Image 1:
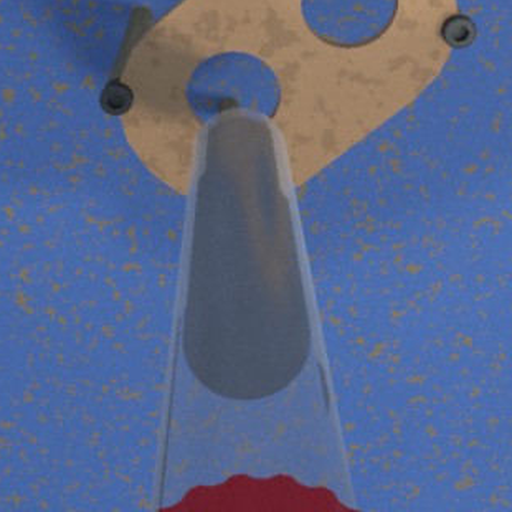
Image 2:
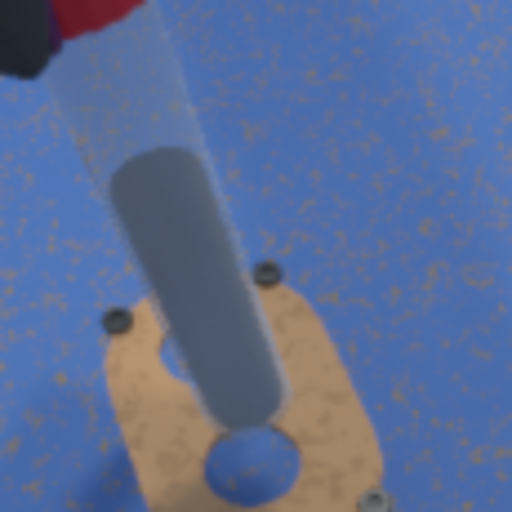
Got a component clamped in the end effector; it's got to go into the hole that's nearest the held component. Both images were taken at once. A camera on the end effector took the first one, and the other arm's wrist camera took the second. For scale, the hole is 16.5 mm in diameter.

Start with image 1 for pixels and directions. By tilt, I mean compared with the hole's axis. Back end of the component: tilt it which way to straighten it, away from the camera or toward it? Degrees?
Away from the camera, 10°
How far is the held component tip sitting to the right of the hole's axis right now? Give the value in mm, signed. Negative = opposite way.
+1.0
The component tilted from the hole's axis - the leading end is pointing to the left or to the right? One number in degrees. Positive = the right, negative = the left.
-1
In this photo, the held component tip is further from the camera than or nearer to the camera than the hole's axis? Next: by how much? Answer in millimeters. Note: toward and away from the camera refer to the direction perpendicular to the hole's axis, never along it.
Further, 0.5 mm
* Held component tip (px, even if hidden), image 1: [239, 151]
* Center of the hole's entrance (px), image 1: [233, 95]
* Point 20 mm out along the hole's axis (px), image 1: [232, 158]
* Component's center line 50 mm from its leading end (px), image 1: [247, 366]
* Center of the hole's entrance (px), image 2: [252, 463]
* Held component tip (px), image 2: [247, 403]
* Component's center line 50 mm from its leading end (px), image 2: [146, 156]
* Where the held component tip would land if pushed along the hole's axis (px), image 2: [257, 459]
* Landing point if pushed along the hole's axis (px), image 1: [239, 97]
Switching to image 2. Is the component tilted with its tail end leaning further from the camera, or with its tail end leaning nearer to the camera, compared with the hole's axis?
Further
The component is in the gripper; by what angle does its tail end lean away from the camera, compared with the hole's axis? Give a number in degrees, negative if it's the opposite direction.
+5
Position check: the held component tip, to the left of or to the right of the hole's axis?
Right
